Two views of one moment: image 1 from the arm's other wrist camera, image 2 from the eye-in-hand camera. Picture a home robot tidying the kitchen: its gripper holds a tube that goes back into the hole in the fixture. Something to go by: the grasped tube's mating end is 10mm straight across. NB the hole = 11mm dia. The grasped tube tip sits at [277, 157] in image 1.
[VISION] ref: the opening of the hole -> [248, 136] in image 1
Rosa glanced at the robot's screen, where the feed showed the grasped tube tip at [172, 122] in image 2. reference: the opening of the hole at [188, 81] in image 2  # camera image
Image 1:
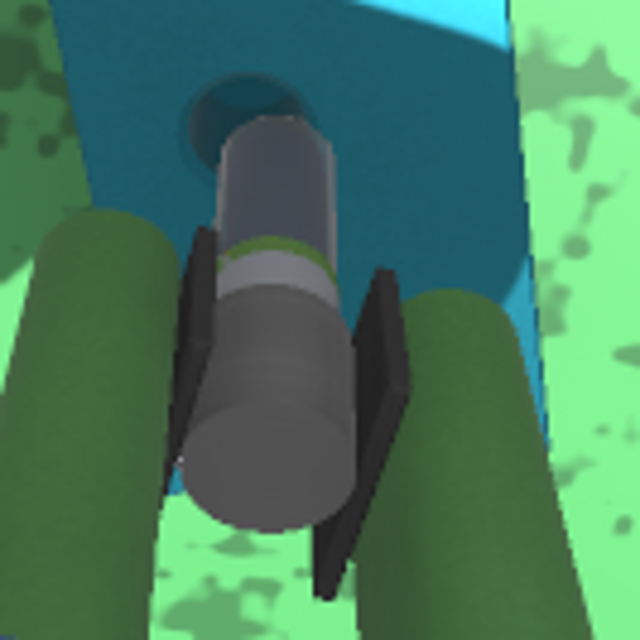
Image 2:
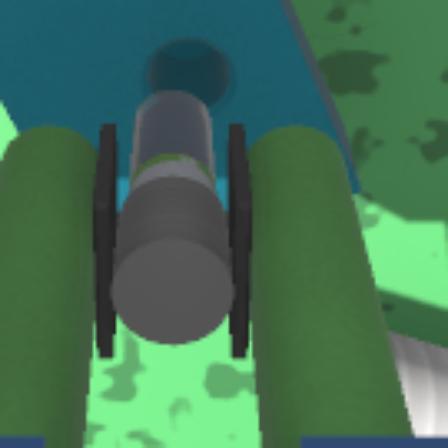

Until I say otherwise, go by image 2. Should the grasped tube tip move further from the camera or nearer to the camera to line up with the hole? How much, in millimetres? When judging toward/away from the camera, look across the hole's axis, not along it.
Nearer, 2 mm

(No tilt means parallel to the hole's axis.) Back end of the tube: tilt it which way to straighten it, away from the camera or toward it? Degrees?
Away from the camera, 6°

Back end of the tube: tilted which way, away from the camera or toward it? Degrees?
Toward the camera, 6°

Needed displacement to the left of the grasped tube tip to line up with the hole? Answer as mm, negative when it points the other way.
-2

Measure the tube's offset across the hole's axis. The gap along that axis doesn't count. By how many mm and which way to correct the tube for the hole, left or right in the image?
2 mm right
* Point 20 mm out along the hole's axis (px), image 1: [245, 253]
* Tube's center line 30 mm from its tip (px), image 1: [270, 396]
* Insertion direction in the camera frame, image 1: [0.00, -0.39, 0.92]
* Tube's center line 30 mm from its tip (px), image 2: [172, 252]
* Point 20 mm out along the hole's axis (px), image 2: [191, 166]
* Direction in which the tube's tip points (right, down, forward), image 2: [0.00, -0.30, 0.95]
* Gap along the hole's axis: 7 mm
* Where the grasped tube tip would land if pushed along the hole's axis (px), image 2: [172, 95]
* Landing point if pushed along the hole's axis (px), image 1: [277, 121]

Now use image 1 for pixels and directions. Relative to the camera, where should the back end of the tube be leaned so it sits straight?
Toward the camera
